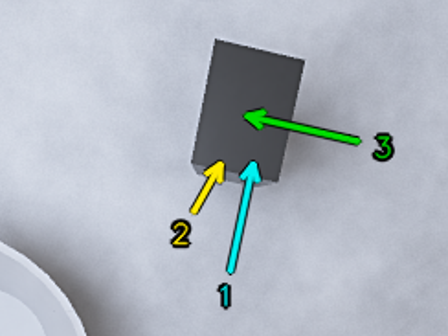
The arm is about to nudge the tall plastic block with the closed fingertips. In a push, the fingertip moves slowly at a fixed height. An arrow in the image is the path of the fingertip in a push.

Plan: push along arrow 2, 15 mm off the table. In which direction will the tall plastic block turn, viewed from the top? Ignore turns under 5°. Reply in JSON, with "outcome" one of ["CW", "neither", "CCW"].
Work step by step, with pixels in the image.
The push goes from (193, 211) to (220, 164).
In the image, it goes mostly up.
The center of mass is at (239, 129). Projected to the push's height, it's at (236, 137).
The push's line passes through the center of mass.
Pushing up, through the center of mass, slides it with almost no turn.
Answer: {"outcome": "neither"}
